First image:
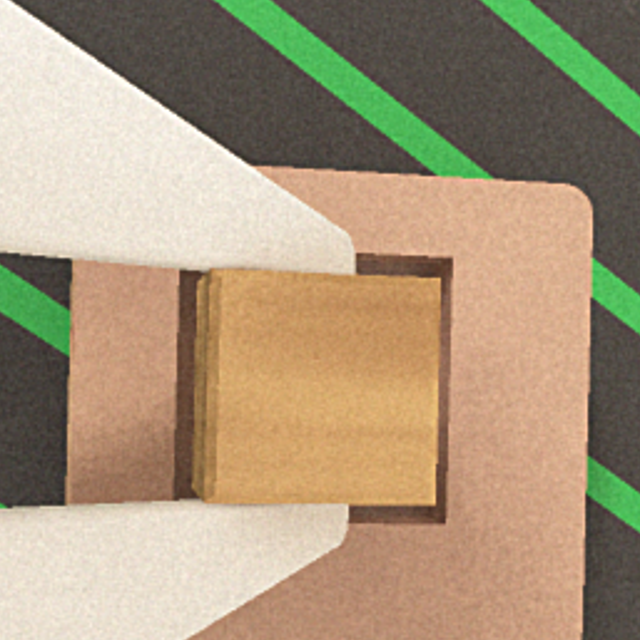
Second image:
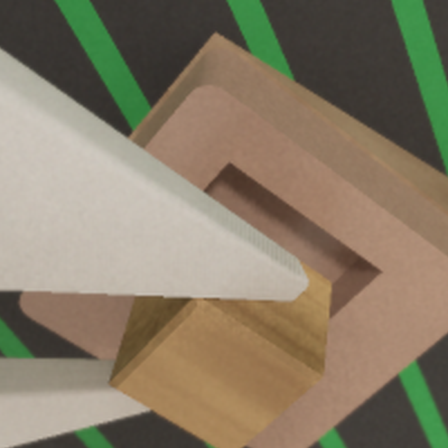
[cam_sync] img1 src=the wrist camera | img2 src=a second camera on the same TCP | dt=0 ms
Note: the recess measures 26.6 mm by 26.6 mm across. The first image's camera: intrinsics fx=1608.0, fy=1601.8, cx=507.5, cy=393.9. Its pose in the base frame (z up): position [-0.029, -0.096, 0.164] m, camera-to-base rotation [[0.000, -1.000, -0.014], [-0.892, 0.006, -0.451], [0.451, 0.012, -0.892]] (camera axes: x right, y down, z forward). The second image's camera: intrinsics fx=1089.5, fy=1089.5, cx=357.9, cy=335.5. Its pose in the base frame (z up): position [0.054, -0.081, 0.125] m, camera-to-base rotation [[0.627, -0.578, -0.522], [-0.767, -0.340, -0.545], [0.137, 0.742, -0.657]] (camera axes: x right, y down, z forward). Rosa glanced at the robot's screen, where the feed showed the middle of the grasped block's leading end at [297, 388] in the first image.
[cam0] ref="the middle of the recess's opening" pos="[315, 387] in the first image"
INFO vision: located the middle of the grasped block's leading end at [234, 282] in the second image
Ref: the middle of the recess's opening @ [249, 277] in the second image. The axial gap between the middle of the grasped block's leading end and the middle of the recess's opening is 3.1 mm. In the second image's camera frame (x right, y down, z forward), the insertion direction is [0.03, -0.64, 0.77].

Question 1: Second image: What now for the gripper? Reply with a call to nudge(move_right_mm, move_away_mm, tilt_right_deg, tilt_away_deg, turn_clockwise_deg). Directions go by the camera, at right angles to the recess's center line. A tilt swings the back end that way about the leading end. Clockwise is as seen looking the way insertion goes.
nudge(1.9, 0.9, 0, 0, 0)
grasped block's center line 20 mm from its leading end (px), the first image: [324, 388]
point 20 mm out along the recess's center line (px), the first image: [344, 387]
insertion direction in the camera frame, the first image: [-0.24, -0.01, 0.97]
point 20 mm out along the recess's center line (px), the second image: [232, 371]
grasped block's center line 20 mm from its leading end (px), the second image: [215, 380]
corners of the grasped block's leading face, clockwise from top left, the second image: [220, 207], [323, 279], [247, 350], [146, 286]
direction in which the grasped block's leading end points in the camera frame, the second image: [0.03, -0.64, 0.76]
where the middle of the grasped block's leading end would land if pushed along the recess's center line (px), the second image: [237, 269]
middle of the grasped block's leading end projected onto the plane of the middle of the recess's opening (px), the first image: [293, 387]
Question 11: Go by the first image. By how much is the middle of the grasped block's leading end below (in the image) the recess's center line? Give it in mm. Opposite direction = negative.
0.1
